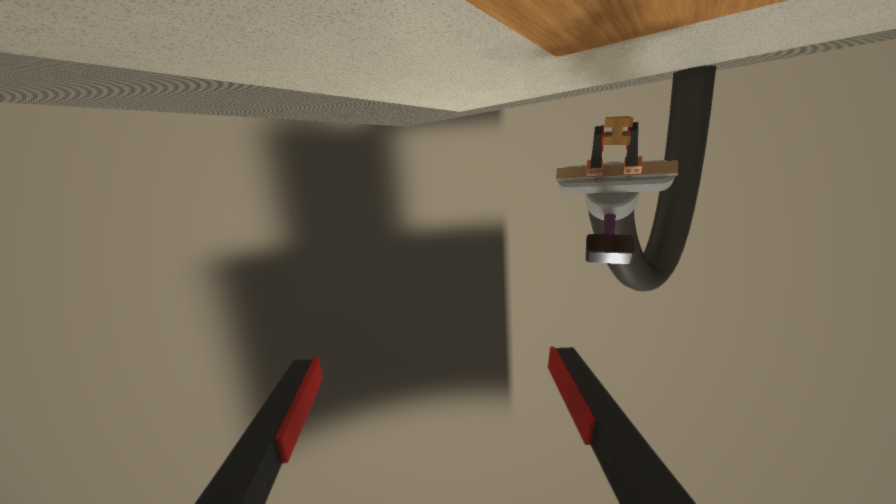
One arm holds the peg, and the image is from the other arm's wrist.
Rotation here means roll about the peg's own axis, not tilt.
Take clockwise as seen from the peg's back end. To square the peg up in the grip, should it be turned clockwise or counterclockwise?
Clockwise
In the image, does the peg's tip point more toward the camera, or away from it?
Toward
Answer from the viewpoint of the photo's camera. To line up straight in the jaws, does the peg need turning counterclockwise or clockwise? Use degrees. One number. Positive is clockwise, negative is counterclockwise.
-4
